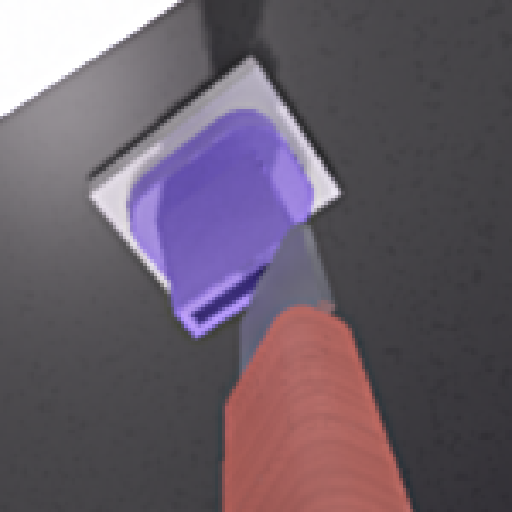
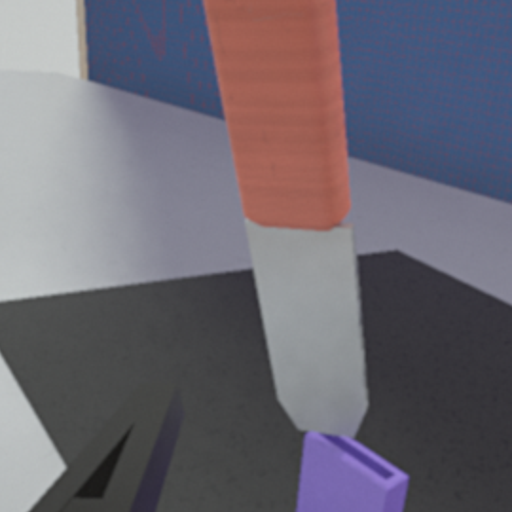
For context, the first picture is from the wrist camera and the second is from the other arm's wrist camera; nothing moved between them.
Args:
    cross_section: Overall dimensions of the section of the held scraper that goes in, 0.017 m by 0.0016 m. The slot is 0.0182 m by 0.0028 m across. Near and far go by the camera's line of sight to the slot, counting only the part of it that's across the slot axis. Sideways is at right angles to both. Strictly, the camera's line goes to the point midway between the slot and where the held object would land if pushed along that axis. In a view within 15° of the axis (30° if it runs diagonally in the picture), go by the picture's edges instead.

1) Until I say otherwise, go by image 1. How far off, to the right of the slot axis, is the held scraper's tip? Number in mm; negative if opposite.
5

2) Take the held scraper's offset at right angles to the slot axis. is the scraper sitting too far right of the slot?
yes

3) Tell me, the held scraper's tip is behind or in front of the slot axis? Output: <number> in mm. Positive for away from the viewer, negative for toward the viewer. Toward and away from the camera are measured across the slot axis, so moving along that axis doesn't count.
-4

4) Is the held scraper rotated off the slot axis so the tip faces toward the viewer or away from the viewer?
Away

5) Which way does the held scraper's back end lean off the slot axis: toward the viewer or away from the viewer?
Toward

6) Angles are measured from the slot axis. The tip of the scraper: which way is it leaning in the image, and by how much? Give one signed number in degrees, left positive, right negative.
-4.2°

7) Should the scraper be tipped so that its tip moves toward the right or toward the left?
Its tip should move toward the left.

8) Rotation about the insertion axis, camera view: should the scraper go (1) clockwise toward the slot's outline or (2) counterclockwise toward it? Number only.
1

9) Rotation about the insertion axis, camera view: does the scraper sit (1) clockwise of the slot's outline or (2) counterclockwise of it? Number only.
2

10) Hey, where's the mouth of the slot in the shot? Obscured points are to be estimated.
(242, 288)

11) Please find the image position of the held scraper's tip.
(272, 263)

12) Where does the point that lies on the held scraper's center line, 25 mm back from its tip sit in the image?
(278, 313)

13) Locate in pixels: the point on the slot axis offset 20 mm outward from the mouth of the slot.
(265, 358)

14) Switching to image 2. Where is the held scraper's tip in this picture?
(326, 432)

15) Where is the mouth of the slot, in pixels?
(355, 453)

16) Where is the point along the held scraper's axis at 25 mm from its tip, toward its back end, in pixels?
(312, 328)

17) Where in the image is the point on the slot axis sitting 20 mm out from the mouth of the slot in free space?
(369, 361)

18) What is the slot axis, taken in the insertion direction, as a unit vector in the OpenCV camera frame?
[-0.13, 0.89, 0.43]

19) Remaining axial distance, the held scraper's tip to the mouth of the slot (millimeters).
2 mm

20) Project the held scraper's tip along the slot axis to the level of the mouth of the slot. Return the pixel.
(325, 441)

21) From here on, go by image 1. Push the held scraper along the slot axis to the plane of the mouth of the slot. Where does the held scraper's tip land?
(269, 256)
